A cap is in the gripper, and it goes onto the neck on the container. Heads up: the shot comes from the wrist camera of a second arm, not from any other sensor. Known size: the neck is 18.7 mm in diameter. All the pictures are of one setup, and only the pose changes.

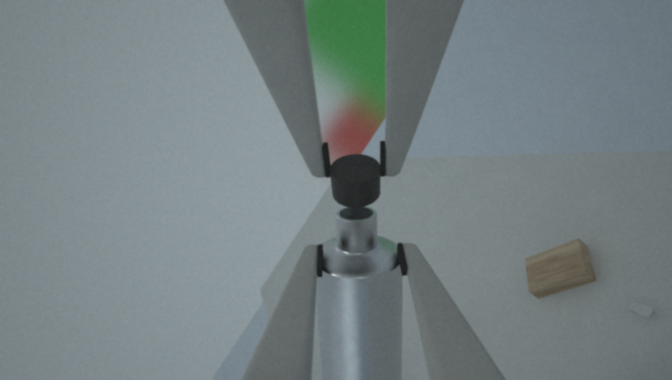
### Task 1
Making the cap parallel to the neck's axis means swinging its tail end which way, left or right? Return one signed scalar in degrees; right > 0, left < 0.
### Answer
1

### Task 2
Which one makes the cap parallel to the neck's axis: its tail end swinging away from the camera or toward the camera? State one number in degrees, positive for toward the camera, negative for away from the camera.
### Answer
-19

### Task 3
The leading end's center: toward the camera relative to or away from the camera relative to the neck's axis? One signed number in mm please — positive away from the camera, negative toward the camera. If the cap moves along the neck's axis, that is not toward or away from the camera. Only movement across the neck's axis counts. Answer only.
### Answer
5.7

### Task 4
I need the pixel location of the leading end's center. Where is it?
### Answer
x=356, y=192

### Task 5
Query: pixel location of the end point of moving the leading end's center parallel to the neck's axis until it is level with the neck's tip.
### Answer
x=356, y=208

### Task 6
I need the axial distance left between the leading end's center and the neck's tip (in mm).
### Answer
7.8 mm

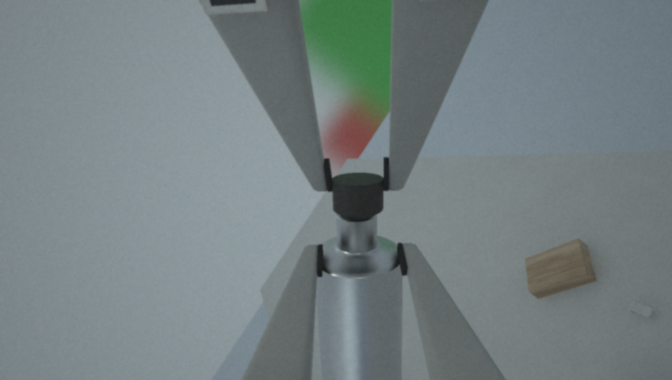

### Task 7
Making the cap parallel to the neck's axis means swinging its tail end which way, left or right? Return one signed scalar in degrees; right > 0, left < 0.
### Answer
-1

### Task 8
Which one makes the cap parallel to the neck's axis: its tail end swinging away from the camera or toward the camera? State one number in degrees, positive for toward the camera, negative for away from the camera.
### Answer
3

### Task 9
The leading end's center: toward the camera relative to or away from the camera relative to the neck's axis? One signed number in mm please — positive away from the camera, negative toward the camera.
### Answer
-3.9

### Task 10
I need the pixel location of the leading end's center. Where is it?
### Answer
x=358, y=208

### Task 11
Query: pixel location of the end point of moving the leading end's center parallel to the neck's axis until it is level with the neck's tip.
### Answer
x=358, y=216

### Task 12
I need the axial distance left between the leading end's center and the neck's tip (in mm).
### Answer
3.5 mm

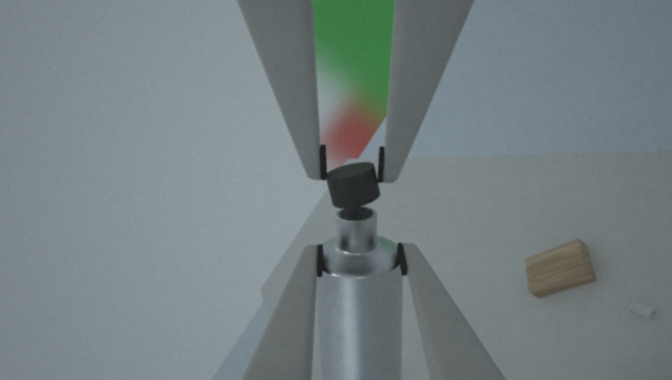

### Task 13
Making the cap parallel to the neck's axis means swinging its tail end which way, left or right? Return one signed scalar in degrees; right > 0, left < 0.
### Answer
11

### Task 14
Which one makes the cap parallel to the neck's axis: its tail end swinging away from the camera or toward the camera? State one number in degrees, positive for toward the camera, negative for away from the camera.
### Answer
1

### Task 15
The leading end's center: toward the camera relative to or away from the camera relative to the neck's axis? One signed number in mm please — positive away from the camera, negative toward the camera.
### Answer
2.0

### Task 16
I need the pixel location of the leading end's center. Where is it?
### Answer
x=356, y=198

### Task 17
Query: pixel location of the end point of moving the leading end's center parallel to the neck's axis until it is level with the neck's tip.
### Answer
x=356, y=211

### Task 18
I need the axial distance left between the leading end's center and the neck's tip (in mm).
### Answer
6.0 mm

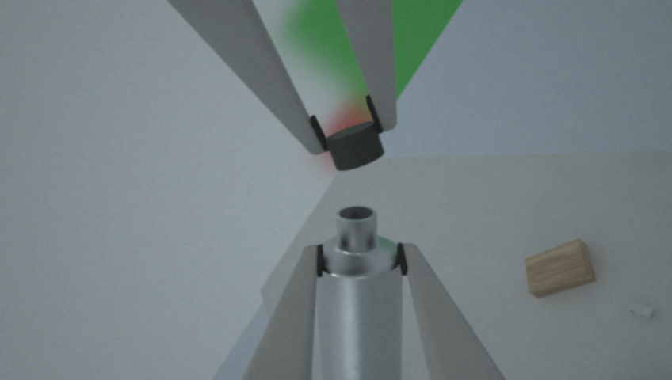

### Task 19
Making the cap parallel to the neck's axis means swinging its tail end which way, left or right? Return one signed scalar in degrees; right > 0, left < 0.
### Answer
18

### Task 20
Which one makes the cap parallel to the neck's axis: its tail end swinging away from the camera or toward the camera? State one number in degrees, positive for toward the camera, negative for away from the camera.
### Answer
1

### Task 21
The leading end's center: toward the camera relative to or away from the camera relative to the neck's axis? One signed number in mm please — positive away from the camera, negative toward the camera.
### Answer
0.6

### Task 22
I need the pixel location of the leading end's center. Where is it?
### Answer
x=360, y=160

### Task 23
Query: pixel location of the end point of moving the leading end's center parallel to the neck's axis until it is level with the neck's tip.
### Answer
x=361, y=212

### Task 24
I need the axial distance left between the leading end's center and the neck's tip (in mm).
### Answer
24.1 mm

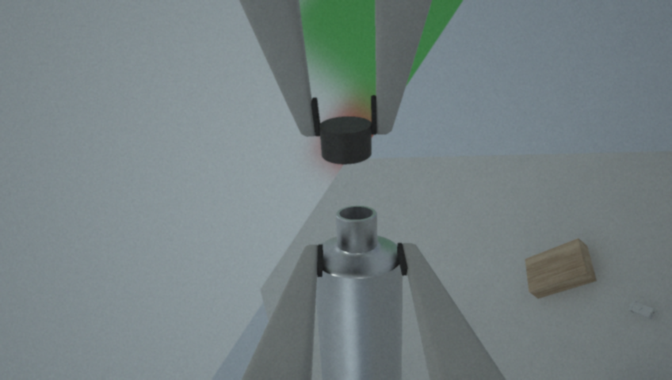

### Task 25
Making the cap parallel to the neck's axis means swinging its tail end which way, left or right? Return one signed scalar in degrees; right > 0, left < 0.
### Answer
0

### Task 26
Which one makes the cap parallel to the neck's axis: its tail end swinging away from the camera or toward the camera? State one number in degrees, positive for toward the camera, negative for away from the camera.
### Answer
-9

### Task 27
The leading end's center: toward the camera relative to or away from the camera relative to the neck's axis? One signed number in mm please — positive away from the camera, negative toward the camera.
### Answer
4.8

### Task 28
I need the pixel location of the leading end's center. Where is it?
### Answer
x=346, y=154

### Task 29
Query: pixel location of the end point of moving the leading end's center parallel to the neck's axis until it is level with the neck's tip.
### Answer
x=348, y=209

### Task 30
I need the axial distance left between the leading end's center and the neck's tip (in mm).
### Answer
26.1 mm

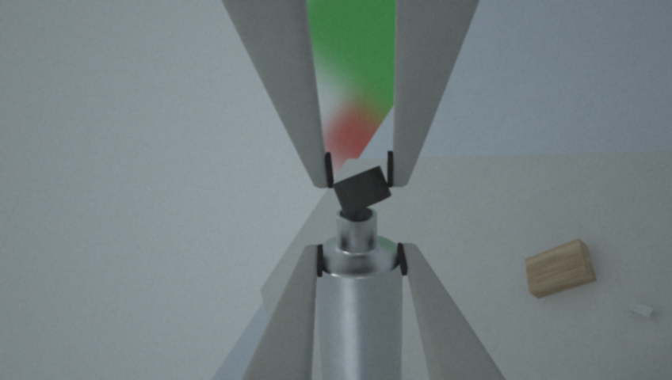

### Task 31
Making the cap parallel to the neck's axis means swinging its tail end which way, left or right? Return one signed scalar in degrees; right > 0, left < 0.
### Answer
20

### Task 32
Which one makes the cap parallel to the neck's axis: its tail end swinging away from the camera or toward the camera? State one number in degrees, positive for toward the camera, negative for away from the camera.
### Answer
18

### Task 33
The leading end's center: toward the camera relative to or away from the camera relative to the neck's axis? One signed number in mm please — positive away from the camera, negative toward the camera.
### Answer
-6.2

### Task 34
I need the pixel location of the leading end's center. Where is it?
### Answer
x=367, y=204

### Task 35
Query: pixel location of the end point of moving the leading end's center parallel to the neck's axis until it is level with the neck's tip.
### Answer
x=368, y=218

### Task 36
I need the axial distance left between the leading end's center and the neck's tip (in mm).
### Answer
6.3 mm

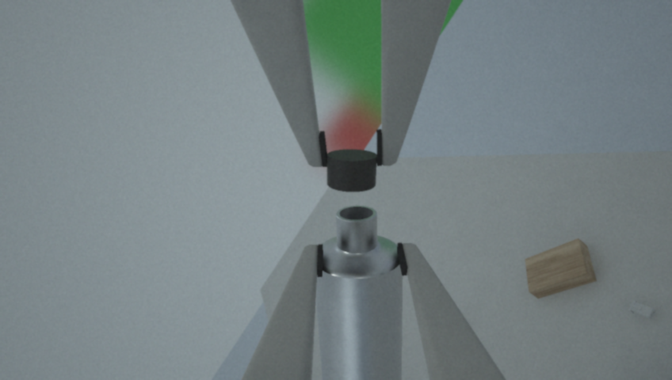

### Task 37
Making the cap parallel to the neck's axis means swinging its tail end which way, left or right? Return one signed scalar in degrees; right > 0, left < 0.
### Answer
-3

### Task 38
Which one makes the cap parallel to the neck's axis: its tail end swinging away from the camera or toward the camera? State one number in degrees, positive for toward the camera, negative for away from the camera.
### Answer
1

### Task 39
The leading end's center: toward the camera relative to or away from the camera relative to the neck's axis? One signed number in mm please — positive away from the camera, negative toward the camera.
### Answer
4.9

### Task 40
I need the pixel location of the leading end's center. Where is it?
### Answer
x=351, y=184

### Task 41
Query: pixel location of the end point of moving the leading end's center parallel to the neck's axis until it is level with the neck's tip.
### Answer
x=352, y=208

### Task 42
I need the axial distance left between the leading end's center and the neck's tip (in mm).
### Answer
12.0 mm
